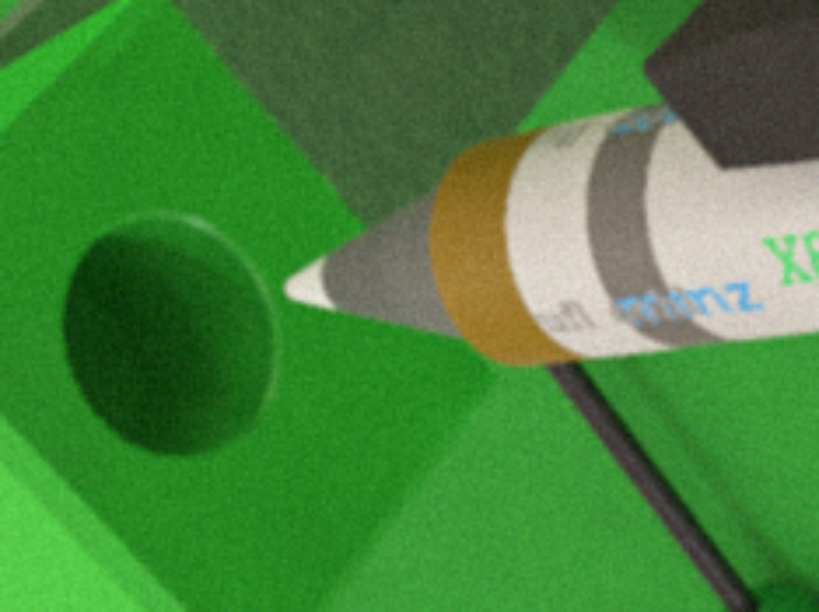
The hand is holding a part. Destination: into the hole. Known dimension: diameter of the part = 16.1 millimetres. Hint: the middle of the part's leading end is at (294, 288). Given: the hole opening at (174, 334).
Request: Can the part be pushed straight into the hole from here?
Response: No. Tilt the part's back end 8 degrees up in the image and 3 degrees closer to the camera, pivoting on its leading end. Then guide it straight in.
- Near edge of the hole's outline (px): (75, 372)
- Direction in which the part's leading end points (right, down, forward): [-0.70, 0.11, 0.70]
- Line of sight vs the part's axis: 40 degrees
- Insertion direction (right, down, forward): [-0.62, 0.22, 0.75]
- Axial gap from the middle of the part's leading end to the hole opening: 18 mm
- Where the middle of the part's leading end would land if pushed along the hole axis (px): (174, 334)
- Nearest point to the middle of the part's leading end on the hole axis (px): (294, 288)
